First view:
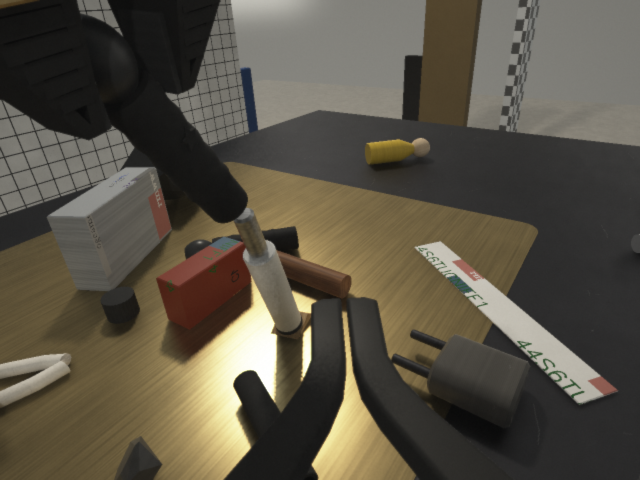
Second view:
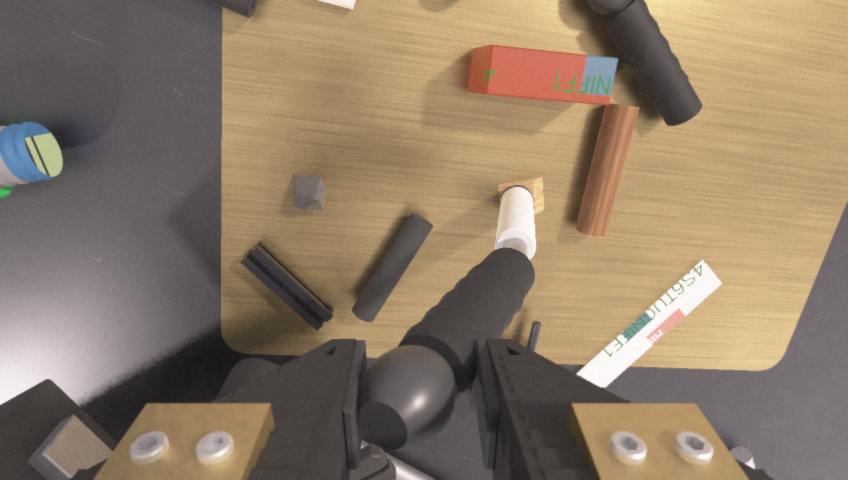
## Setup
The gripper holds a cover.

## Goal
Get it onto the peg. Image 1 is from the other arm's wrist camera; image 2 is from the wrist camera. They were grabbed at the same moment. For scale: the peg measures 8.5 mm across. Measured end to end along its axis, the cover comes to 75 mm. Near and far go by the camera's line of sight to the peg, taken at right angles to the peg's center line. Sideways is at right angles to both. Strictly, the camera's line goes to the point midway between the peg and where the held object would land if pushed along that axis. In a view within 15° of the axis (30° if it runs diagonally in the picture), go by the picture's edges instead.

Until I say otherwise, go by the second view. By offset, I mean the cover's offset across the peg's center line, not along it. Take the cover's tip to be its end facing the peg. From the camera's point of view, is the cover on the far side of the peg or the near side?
The near side
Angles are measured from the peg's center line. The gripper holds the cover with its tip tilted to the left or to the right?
The tip is tilted to the right.
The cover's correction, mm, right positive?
1.7 mm
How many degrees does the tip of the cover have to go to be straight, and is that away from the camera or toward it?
3°, toward the camera
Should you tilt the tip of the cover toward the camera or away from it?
toward
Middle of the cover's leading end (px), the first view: (228, 205)
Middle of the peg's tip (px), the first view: (242, 213)
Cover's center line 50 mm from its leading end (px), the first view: (138, 107)
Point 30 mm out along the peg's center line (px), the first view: (215, 149)
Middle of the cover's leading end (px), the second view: (508, 272)
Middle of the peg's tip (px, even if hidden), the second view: (514, 274)
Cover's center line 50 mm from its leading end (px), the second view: (441, 354)
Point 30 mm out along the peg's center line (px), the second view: (512, 325)
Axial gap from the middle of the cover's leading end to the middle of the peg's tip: 5.3 mm
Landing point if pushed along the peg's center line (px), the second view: (508, 265)
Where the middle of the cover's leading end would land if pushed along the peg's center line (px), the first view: (233, 215)
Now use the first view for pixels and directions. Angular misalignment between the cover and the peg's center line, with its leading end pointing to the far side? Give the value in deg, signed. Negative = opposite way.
+8
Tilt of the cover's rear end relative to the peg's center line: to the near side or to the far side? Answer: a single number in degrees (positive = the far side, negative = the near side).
-8
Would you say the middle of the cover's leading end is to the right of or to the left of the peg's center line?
Left
